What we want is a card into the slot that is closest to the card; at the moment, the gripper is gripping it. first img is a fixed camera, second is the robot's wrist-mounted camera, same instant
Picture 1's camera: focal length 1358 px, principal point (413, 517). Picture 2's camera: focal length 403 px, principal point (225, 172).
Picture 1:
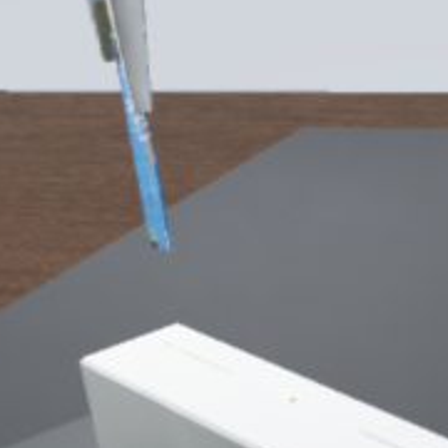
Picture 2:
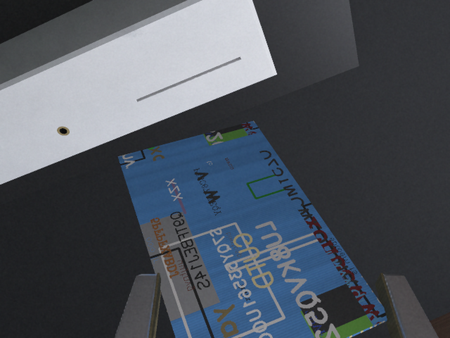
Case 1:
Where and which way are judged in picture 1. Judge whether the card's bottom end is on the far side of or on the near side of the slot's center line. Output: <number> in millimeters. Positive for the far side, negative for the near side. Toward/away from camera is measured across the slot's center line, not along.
-2.9

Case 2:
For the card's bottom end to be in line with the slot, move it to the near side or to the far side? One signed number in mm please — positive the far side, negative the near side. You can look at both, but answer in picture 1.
2.9

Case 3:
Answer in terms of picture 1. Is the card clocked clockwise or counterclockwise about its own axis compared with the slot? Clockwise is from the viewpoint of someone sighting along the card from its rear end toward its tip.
clockwise

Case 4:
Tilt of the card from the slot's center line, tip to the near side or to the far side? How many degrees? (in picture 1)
15° to the near side

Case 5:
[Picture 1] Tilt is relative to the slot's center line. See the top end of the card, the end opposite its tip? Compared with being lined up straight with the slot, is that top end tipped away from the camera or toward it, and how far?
Away from the camera, 15 degrees.

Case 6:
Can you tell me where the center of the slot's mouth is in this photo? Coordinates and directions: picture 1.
(195, 356)

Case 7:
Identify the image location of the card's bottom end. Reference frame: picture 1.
(161, 248)

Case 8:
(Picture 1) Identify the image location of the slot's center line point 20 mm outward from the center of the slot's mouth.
(188, 312)

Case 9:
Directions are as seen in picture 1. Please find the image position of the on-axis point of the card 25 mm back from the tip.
(149, 185)

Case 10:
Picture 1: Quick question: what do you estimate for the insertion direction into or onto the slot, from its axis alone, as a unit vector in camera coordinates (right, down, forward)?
[0.09, 0.86, 0.50]

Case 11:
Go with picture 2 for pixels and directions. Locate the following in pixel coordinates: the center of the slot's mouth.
(187, 80)

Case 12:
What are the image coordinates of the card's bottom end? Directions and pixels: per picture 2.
(188, 138)

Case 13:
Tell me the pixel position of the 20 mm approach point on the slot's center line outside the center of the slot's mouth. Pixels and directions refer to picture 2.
(190, 105)

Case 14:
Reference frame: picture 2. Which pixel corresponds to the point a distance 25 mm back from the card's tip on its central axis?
(212, 184)

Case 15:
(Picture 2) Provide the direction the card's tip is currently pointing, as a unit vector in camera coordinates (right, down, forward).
[-0.38, -0.68, 0.62]

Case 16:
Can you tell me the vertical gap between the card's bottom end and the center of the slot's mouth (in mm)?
49.6

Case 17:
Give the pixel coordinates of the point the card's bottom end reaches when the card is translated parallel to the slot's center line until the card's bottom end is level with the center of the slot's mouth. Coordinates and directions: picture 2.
(181, 68)

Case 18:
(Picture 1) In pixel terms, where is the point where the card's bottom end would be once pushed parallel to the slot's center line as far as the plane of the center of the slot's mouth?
(182, 361)

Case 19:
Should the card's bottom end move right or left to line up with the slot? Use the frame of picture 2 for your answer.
right

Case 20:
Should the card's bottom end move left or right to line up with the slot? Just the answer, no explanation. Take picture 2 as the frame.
right
